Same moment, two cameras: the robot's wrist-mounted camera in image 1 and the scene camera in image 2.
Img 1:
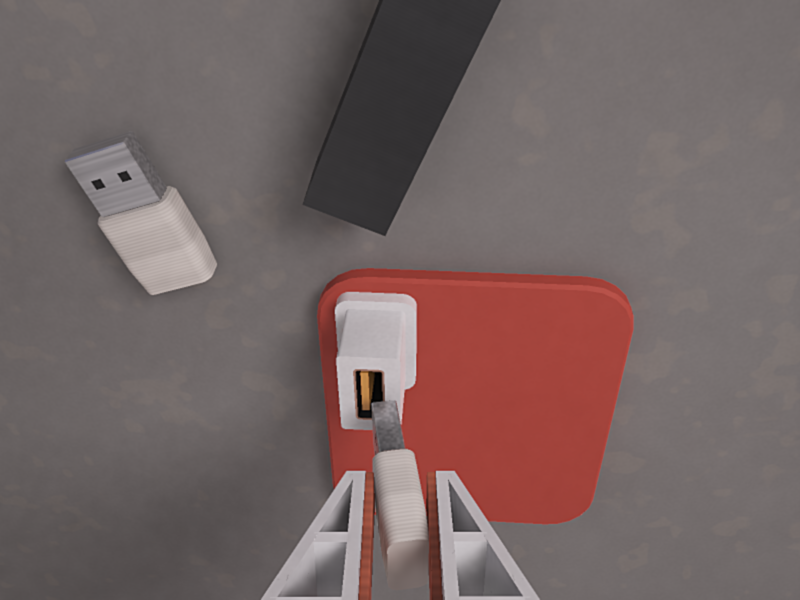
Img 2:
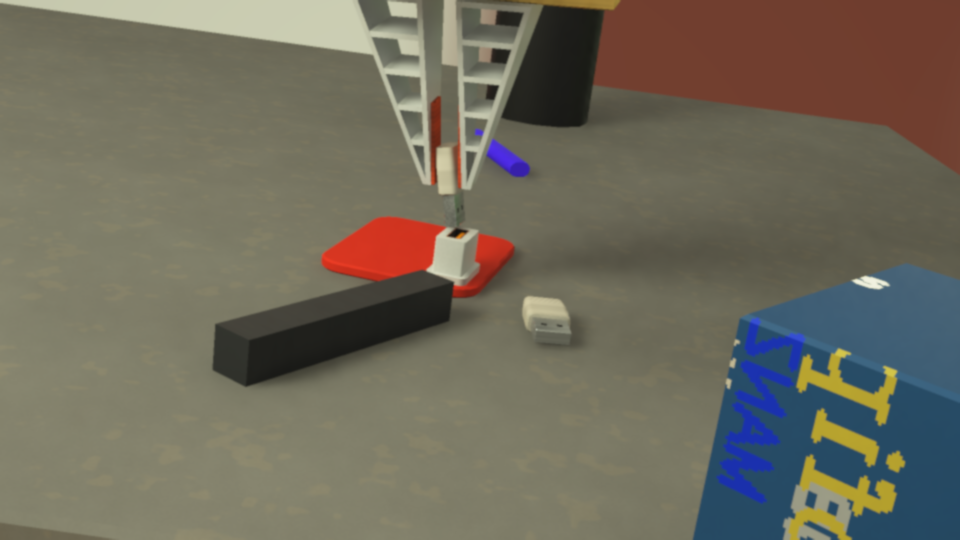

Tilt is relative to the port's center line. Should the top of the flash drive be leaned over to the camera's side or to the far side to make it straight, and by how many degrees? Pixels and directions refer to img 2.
To the camera's side, 5 degrees.

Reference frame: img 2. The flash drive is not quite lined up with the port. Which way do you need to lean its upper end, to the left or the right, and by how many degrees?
To the right, 12°

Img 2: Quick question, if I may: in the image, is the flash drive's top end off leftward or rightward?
It is off 12° leftward.

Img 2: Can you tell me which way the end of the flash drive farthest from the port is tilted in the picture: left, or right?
Left

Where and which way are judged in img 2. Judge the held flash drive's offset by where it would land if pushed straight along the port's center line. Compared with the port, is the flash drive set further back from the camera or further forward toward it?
Further back

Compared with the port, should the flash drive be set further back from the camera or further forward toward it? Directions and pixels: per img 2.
Further forward

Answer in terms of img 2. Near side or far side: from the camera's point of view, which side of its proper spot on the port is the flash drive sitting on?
Far side

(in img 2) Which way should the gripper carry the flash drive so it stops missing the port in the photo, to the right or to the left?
It should carry it to the right.

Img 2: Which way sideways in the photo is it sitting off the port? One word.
left
